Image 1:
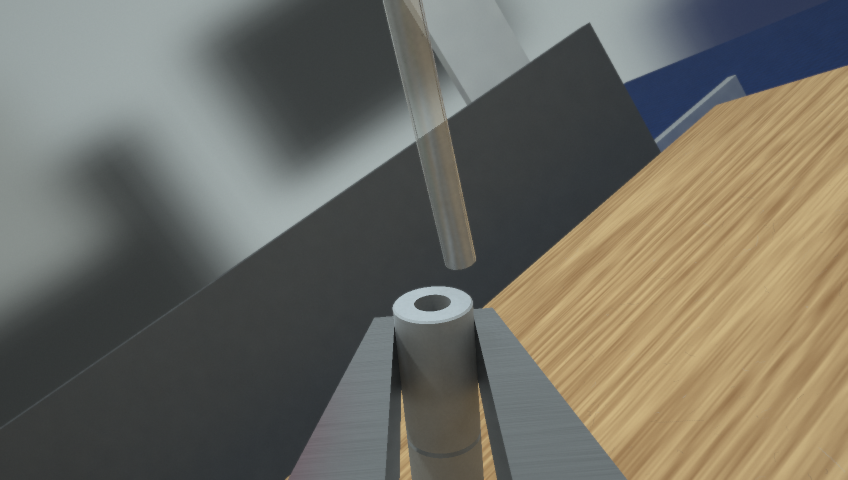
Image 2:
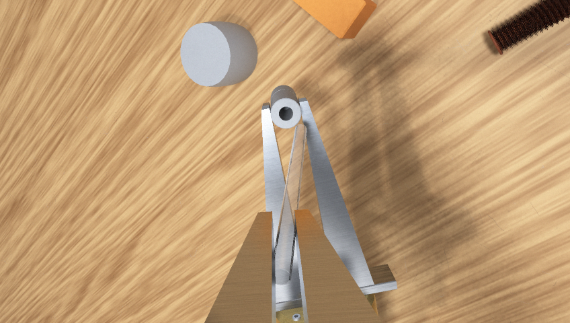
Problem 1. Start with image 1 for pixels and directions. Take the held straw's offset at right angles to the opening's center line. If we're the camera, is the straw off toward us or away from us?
toward us
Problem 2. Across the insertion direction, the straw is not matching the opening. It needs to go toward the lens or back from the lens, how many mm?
Back from the lens, 7 mm.
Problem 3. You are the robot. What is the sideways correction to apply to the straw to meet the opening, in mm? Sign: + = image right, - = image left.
-6 mm
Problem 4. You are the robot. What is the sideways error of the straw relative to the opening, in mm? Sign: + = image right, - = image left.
+6 mm
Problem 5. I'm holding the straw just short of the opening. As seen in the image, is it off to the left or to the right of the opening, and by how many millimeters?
To the right, 6 mm
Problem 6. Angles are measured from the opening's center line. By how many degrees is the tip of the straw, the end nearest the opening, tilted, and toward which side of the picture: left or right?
8° to the right
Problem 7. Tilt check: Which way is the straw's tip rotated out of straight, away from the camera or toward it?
The tip is rotated 7° away from the camera.
